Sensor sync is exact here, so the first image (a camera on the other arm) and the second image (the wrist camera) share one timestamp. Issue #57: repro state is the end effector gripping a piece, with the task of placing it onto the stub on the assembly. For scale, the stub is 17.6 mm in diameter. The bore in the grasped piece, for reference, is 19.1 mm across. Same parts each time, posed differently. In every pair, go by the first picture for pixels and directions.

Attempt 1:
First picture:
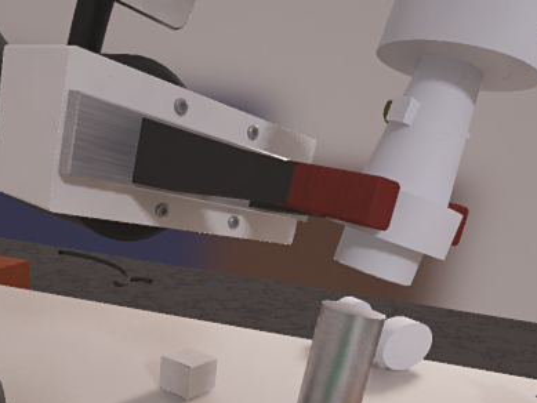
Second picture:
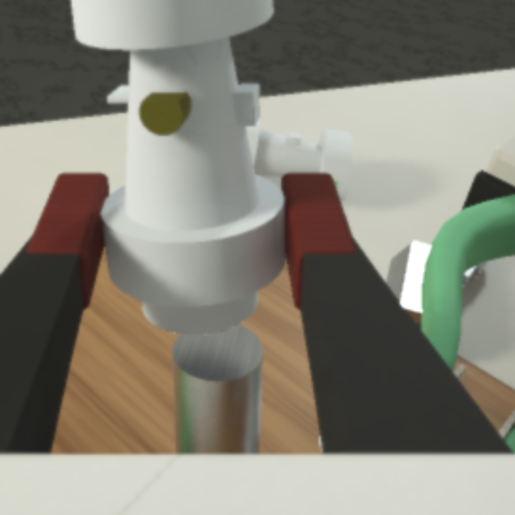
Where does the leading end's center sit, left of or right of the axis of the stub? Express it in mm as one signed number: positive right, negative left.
2

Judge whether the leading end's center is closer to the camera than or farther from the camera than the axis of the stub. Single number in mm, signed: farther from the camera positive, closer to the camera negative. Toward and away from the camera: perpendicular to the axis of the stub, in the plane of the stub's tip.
3

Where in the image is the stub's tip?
(353, 309)

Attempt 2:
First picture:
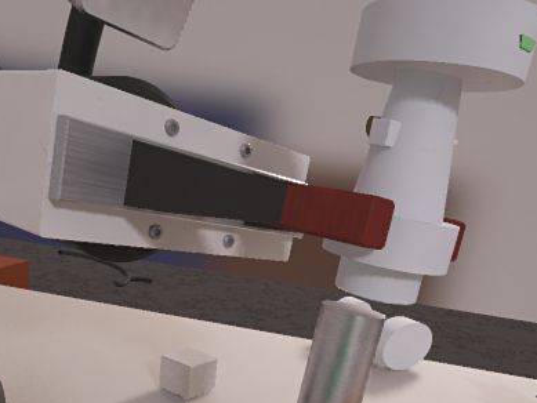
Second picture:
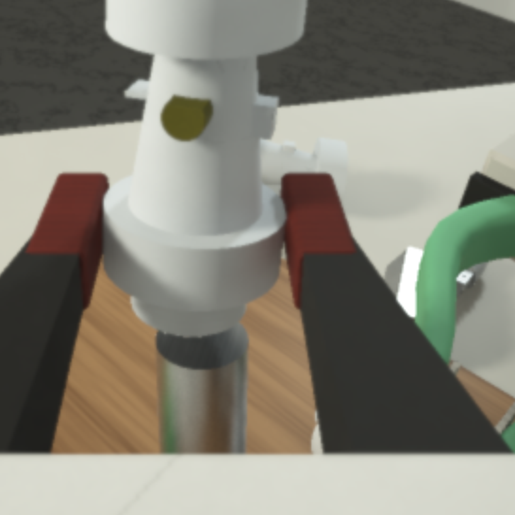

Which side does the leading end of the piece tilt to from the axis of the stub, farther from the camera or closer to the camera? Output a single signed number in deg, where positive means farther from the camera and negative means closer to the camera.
4

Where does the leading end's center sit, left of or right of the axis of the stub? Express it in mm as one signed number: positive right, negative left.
4

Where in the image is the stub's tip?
(353, 309)

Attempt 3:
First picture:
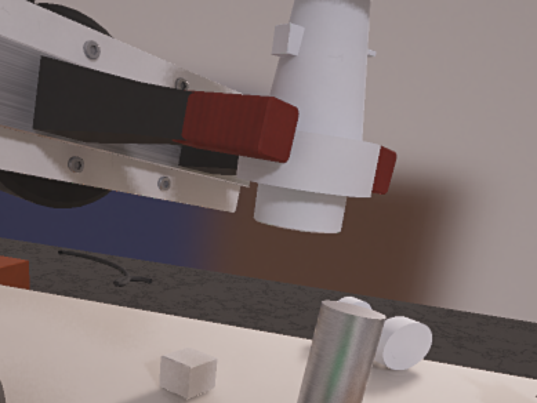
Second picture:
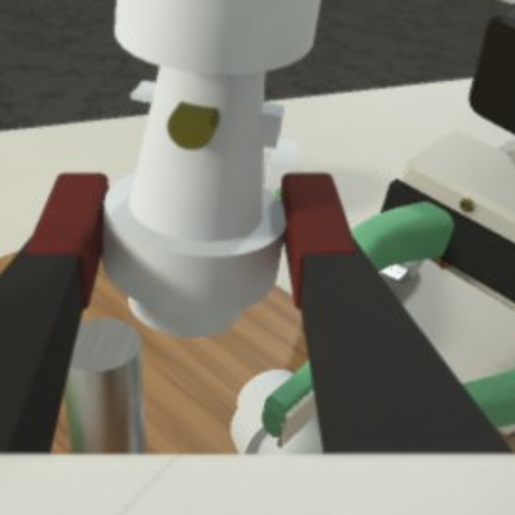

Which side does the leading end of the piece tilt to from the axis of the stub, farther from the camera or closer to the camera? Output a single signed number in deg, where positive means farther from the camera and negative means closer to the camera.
5

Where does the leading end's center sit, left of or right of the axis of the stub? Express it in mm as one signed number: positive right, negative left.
-19

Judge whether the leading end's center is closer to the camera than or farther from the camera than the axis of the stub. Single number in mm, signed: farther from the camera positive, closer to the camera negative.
-10

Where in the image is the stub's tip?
(353, 309)
